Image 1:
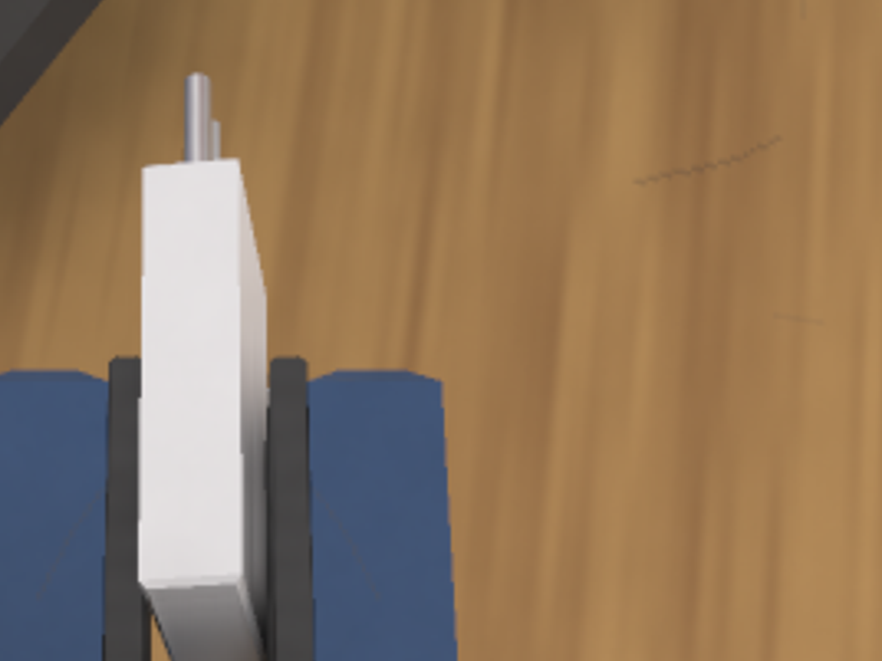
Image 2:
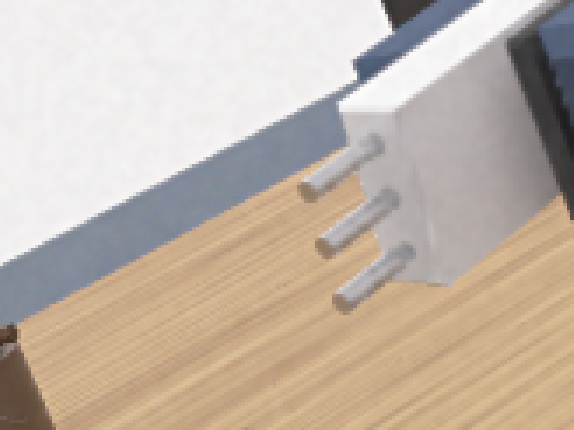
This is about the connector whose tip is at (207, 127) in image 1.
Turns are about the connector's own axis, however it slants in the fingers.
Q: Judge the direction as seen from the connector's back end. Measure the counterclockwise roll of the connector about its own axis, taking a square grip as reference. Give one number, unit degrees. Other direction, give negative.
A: 8
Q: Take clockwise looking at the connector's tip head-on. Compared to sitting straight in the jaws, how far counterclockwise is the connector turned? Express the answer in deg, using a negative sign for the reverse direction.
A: -8
